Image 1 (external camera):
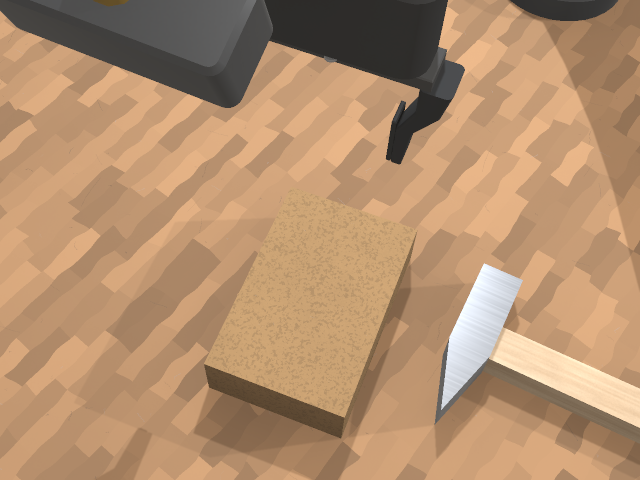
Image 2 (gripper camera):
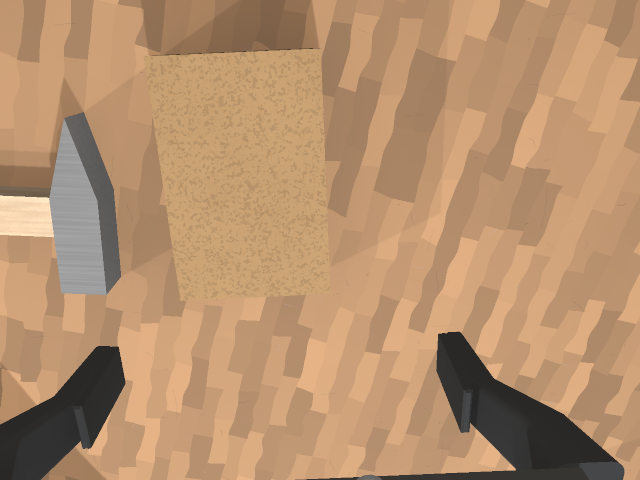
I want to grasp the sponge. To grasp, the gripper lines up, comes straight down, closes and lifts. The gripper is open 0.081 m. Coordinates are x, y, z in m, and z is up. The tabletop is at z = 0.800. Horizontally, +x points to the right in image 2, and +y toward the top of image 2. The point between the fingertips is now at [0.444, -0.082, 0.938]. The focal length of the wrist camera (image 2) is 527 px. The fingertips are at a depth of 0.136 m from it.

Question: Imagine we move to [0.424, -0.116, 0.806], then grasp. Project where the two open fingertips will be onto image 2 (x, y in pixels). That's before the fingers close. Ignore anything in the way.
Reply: [175, 273] and [332, 267]

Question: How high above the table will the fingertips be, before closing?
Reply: 0.006 m

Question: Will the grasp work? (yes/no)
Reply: yes
